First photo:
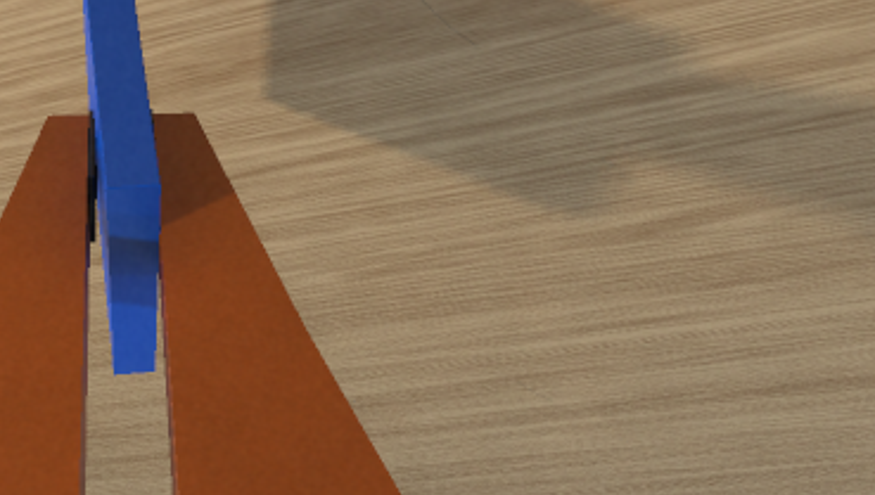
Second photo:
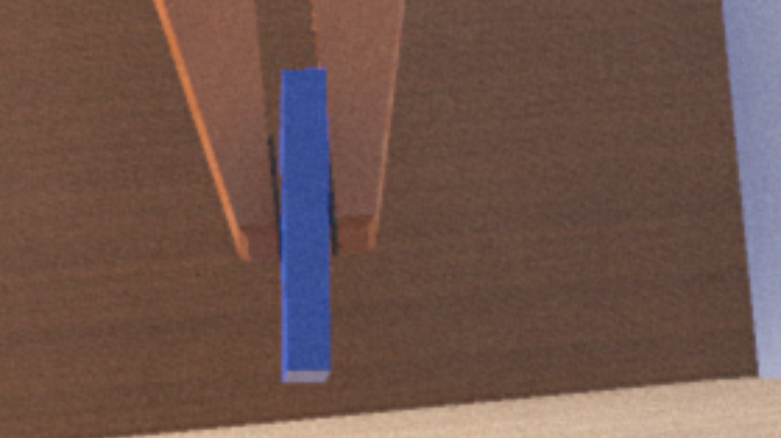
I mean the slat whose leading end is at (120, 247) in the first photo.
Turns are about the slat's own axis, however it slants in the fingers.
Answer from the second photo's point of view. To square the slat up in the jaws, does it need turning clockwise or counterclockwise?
Counterclockwise

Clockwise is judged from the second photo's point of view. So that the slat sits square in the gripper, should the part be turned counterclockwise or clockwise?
Counterclockwise

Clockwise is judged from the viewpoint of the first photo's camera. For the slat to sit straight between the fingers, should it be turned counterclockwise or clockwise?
Clockwise
